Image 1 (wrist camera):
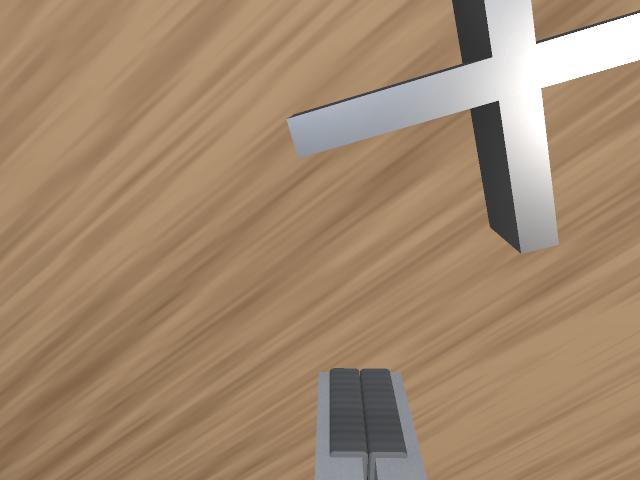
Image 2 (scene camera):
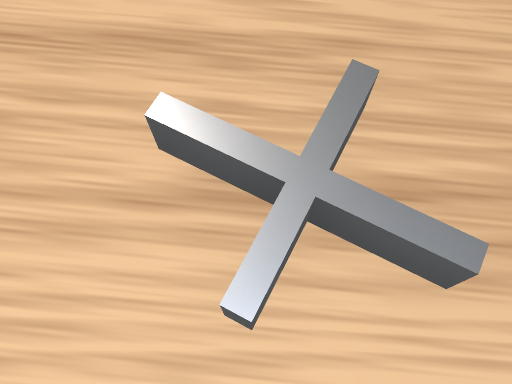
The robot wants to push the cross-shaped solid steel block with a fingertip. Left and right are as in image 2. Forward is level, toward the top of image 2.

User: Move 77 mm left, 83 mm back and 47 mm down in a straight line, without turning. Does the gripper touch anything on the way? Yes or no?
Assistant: Yes
